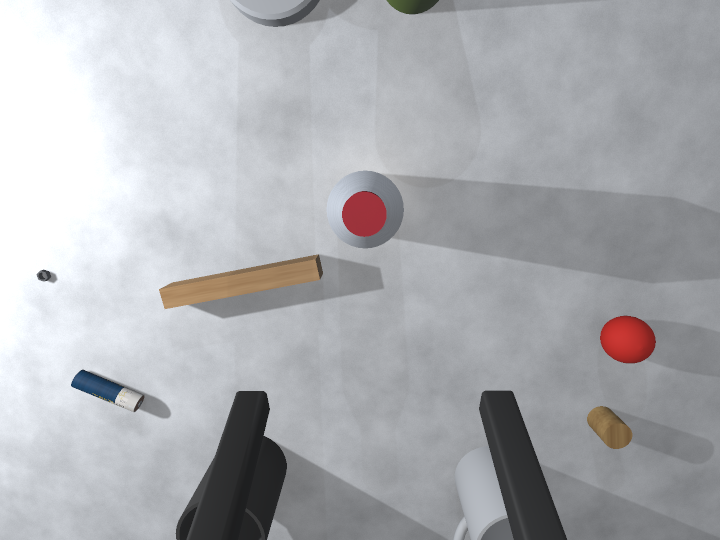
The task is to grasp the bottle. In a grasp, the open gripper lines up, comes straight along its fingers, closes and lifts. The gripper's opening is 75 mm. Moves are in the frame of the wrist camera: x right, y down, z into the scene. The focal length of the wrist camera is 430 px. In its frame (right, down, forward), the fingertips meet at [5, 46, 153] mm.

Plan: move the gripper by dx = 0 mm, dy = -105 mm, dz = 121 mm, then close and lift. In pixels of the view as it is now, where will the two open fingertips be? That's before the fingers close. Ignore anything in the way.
[309, 178] and [427, 176]

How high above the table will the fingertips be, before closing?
115 mm

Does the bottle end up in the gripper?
No.
